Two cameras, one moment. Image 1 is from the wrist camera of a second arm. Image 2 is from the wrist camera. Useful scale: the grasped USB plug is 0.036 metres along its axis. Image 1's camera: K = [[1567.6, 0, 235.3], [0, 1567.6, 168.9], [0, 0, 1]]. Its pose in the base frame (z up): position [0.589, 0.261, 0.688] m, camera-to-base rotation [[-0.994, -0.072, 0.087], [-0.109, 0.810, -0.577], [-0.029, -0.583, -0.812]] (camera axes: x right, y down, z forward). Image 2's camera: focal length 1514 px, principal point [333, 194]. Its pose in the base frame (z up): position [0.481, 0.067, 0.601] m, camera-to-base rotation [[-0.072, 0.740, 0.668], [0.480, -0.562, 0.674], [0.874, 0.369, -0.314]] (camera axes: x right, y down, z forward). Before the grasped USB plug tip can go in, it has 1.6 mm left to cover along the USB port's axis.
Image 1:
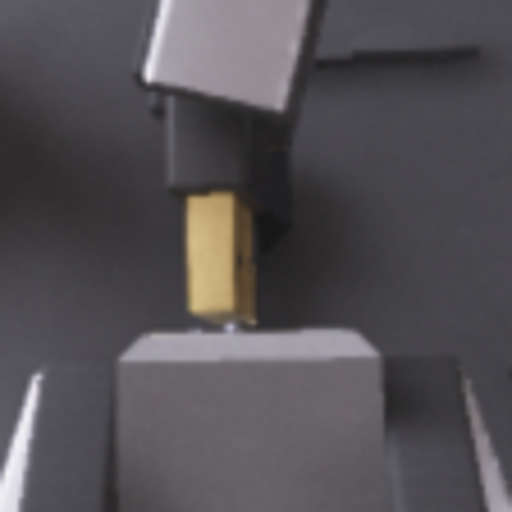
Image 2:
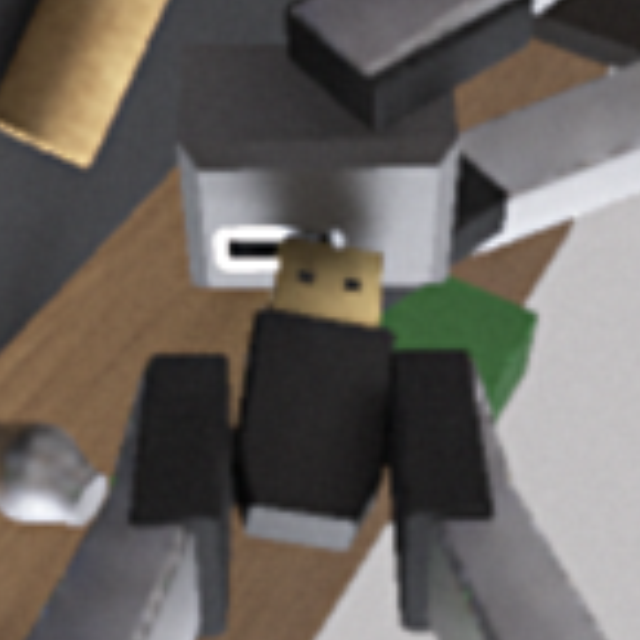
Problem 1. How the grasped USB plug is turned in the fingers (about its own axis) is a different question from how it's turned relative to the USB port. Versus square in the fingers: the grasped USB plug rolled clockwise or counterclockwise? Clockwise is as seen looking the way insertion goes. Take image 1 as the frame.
Clockwise
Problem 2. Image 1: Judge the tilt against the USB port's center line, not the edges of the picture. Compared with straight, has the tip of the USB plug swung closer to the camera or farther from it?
closer
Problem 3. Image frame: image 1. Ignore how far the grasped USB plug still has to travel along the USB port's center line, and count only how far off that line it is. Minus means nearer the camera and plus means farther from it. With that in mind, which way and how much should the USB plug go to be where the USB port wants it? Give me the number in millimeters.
+5.9 mm
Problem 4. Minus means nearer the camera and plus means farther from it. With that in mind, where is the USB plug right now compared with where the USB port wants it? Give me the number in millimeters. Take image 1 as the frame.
-5.9 mm
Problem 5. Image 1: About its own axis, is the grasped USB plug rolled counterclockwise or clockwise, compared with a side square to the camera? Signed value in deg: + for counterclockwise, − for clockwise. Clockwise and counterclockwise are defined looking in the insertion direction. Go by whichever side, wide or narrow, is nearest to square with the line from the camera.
-10.3
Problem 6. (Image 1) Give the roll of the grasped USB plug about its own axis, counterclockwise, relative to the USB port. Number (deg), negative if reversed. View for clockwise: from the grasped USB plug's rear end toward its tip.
-9.4
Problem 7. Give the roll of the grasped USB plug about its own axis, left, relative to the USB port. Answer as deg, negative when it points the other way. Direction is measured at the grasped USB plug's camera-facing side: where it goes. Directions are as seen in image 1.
9.4
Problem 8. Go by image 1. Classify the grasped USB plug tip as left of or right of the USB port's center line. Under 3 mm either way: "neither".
neither
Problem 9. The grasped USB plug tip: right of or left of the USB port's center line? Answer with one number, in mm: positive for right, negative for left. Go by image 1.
0.6
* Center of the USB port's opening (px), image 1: [218, 332]
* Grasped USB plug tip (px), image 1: [223, 318]
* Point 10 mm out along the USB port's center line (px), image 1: [216, 238]
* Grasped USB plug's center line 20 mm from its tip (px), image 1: [219, 128]
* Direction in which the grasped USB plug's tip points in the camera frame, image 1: [0.02, 0.98, -0.20]
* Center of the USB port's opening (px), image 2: [279, 248]
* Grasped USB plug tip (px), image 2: [330, 254]
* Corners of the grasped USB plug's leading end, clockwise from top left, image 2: [281, 233], [385, 251], [377, 275], [276, 257]
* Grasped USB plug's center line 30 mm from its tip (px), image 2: [305, 480]
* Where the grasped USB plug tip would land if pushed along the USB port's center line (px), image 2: [330, 244]
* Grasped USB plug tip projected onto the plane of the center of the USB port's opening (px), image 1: [223, 333]
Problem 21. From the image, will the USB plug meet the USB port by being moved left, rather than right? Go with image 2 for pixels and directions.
Yes
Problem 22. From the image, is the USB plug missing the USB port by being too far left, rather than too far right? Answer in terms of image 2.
No
